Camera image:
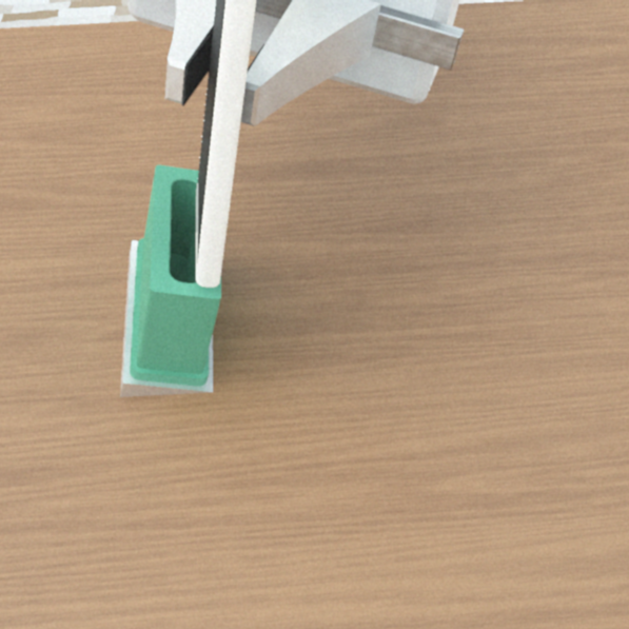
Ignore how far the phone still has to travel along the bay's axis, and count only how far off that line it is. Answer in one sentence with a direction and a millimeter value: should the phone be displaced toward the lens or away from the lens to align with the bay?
It should be displaced 3.6 mm away from the lens.
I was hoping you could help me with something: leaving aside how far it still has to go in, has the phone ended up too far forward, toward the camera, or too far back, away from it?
forward
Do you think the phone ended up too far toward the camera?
Yes
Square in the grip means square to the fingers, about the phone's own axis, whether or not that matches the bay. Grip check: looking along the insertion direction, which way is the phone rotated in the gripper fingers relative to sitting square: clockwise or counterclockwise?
Counterclockwise
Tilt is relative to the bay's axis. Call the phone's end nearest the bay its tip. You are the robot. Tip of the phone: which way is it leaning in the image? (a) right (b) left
a
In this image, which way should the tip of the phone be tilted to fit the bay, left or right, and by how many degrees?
Left, 4 degrees
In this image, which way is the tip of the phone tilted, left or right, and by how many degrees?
Right, 4 degrees
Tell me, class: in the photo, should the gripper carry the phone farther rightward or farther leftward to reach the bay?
It should carry it farther leftward.
